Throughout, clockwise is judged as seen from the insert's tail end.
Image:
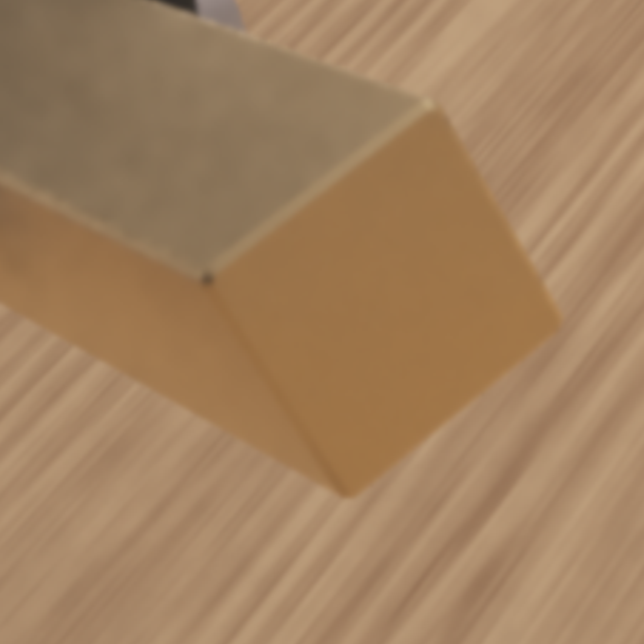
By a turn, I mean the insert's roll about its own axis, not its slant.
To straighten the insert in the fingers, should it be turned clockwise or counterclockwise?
Counterclockwise
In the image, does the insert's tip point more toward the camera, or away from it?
Toward
